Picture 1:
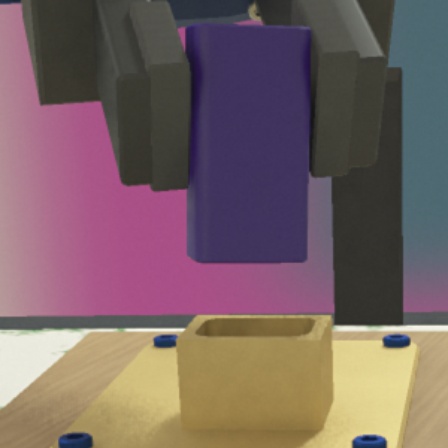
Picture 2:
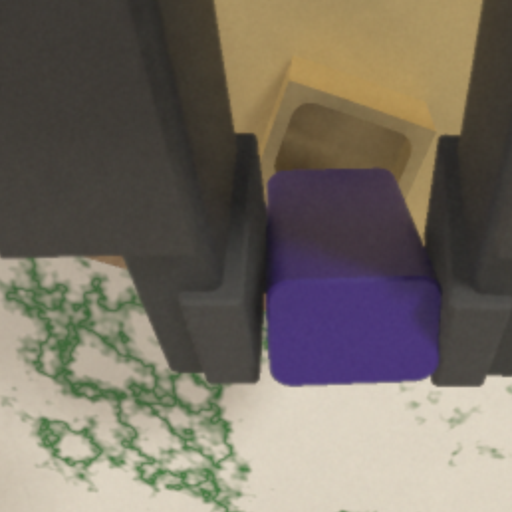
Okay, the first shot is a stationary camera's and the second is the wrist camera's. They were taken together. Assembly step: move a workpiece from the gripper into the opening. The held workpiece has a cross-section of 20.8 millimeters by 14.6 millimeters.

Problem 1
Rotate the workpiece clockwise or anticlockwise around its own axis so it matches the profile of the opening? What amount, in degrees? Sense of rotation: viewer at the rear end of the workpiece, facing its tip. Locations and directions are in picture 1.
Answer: 20° clockwise
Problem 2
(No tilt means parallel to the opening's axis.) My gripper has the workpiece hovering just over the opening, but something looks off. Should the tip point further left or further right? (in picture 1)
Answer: Further right.
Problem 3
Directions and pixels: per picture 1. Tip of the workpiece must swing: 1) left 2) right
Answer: 2
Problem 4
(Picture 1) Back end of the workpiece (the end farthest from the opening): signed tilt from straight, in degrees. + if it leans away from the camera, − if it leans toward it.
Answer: 4°
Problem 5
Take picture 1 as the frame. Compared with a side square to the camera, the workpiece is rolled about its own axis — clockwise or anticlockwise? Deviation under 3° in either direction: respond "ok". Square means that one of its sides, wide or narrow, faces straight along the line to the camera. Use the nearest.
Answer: anticlockwise
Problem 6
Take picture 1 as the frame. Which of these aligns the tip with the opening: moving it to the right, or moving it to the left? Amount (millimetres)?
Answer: 1.2 mm right
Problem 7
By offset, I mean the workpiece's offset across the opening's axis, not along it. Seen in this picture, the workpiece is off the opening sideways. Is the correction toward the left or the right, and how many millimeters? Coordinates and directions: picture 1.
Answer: Toward the right, 1.2 mm
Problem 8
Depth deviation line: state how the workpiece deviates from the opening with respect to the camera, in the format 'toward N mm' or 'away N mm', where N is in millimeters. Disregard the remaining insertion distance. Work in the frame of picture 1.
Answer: toward 4.3 mm
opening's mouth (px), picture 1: (256, 326)
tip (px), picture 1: (246, 259)
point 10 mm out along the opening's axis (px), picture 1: (253, 274)
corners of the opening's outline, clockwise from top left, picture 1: (207, 317), (317, 317), (308, 336), (191, 336)
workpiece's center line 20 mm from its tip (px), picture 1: (246, 146)
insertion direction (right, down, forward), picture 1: [0.03, 0.93, 0.36]
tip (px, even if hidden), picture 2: (331, 210)
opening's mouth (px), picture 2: (342, 157)
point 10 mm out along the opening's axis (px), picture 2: (343, 179)
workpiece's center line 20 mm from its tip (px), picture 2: (341, 262)
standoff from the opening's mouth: 13.6 mm
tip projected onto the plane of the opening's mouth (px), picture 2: (331, 178)
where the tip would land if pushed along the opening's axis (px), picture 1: (249, 332)
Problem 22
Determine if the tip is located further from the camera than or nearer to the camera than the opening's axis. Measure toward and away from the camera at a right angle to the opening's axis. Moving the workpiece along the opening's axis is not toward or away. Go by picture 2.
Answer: further
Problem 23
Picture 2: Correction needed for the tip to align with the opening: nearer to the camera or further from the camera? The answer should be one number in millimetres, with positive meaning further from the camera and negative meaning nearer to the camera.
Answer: -3.9
